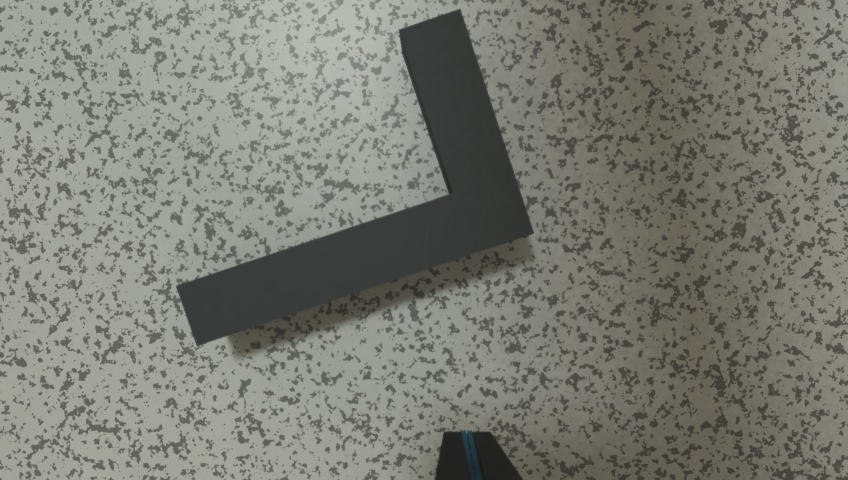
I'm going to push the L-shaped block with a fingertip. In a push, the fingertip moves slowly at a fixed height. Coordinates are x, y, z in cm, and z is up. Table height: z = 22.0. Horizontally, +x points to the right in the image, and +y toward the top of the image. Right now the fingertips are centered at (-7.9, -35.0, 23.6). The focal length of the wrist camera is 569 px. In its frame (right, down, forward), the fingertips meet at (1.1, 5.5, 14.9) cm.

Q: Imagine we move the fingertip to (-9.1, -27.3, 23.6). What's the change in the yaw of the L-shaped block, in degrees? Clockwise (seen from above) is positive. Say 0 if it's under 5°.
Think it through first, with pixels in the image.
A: The push goes from (466, 450) to (420, 156).
In the image, it goes mostly up.
The center of mass is at (389, 209).
The push's line passes right of the center of mass.
Pushing up, right of the center of mass, turns it counterclockwise.
Answer: -25
